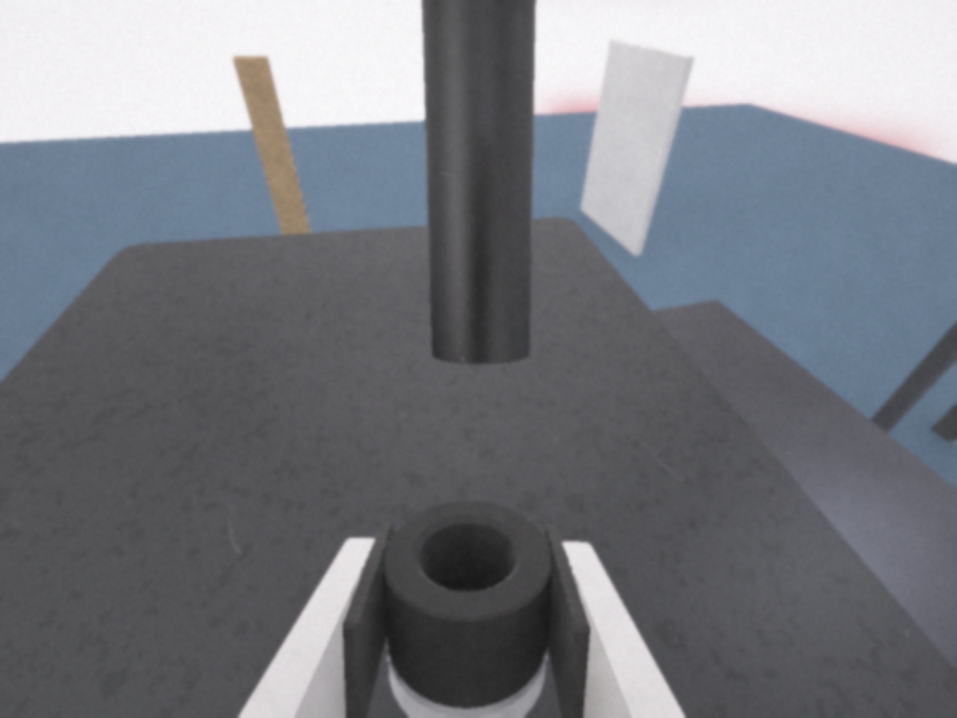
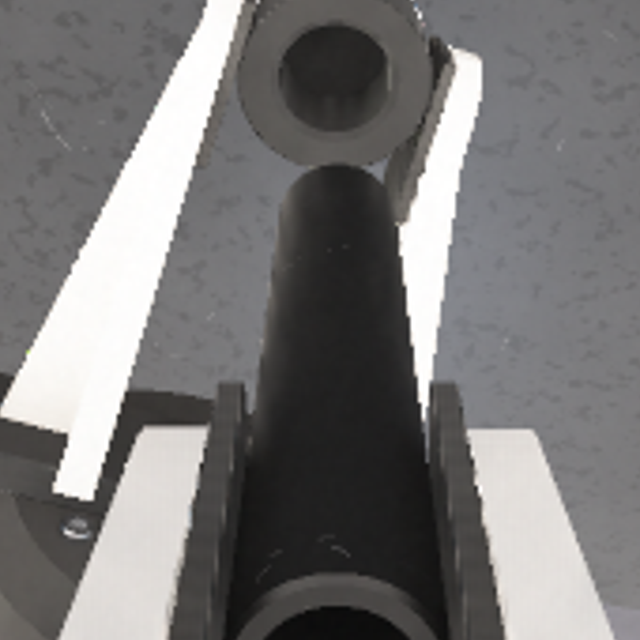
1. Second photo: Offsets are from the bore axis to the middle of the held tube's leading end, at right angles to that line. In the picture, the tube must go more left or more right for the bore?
More left
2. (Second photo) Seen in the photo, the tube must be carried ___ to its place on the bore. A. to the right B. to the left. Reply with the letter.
B
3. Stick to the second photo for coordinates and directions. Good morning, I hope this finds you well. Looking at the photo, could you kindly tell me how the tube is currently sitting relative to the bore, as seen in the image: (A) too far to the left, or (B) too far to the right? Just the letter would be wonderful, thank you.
B
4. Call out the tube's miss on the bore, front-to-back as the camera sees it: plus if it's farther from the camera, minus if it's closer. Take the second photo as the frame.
+4.0 mm
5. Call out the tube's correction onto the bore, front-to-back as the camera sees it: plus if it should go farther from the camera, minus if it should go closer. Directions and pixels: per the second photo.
-4.0 mm
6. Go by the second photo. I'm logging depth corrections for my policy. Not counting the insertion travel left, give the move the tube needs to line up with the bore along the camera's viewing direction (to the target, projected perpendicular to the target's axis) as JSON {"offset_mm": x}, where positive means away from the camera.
{"offset_mm": -4.0}
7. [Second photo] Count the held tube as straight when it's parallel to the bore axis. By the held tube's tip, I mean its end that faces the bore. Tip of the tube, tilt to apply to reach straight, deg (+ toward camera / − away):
4°
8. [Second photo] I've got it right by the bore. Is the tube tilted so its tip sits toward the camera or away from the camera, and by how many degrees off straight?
Tip away from the camera, 4°
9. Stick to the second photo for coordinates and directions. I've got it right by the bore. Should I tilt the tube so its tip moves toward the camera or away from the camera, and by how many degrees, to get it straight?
Tip toward the camera, 4°
